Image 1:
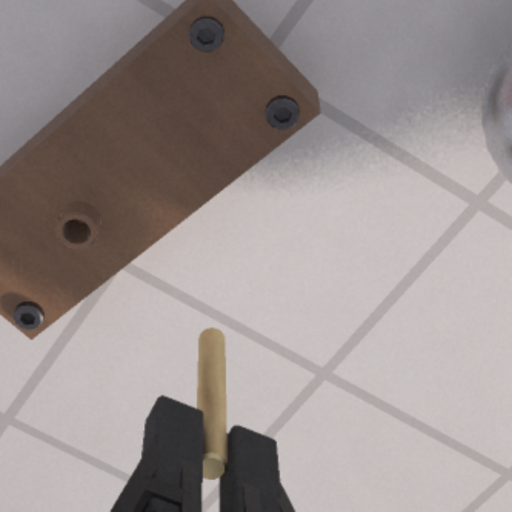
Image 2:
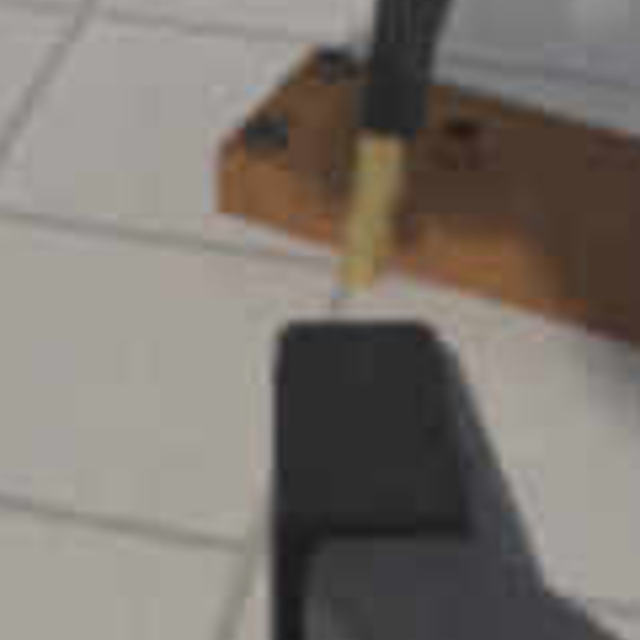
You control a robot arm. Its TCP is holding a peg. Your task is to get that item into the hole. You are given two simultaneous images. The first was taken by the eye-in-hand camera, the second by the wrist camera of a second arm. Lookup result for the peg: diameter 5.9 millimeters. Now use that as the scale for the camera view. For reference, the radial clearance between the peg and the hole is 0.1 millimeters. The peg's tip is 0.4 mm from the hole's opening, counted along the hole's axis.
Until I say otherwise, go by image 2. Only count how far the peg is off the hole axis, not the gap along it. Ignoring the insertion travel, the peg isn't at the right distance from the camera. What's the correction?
Move it farther from the camera.

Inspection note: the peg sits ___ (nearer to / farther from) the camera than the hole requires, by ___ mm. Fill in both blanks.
Nearer to, 37.0 mm

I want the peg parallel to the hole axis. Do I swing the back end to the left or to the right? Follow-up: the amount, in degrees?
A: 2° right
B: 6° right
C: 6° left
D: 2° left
C

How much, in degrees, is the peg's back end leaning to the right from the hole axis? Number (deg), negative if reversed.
6
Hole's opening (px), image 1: (76, 231)
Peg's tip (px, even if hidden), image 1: (211, 337)
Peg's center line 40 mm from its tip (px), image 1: (211, 463)
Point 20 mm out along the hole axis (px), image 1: (57, 287)
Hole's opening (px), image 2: (460, 130)
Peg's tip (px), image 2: (360, 279)
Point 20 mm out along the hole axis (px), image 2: (468, 13)
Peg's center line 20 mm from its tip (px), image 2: (382, 157)
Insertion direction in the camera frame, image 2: [-0.02, 0.86, 0.51]
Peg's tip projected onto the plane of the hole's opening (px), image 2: (360, 282)
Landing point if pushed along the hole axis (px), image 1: (212, 336)

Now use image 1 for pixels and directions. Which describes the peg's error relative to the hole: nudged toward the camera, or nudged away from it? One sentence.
It's nudged away from the camera.

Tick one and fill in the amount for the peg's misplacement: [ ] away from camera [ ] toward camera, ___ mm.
Away from camera, 20.8 mm
